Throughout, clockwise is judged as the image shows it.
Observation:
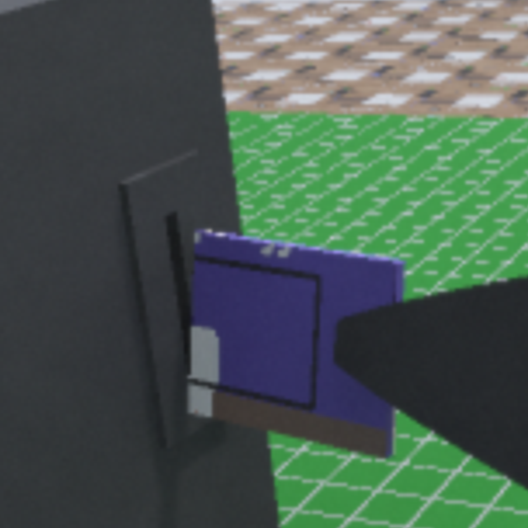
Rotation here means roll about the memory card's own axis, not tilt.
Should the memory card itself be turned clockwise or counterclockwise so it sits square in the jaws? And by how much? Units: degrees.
6° clockwise
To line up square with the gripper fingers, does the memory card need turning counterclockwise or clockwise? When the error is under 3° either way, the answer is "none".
clockwise
